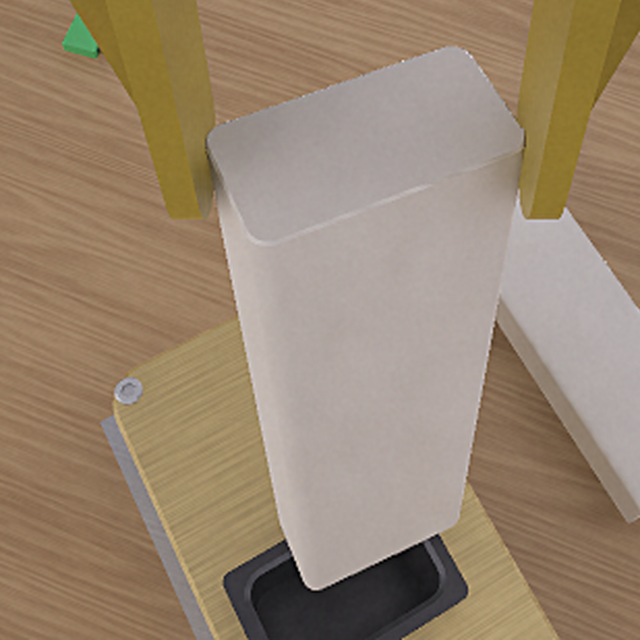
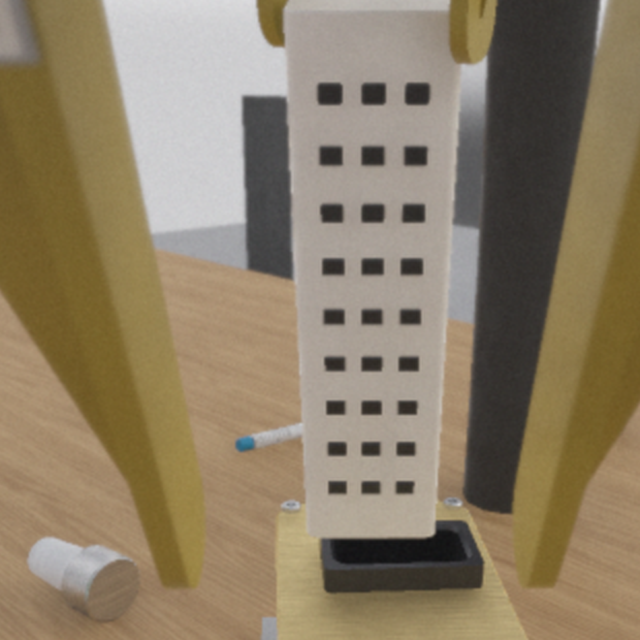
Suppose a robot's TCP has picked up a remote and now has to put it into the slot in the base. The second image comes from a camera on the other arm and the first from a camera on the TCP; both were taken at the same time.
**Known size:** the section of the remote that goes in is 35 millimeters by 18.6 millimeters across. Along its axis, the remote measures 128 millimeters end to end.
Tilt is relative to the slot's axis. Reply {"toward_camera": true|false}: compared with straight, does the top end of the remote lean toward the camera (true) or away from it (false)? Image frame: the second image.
{"toward_camera": true}

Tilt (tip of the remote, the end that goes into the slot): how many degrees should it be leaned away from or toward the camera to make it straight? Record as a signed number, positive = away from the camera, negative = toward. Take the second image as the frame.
-11°

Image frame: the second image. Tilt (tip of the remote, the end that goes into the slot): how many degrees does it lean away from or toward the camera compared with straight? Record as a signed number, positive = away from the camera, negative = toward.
11°

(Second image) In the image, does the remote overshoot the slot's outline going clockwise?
Yes.

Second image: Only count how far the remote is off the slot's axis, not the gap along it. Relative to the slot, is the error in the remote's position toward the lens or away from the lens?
Toward the lens

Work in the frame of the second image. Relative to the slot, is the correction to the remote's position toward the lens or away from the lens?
Away from the lens

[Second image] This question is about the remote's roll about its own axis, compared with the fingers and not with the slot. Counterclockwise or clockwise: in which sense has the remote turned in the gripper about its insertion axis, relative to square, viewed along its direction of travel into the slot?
Counterclockwise

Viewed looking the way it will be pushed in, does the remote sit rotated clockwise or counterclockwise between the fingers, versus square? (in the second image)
counterclockwise

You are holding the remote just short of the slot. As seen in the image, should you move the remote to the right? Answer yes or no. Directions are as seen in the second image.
Yes
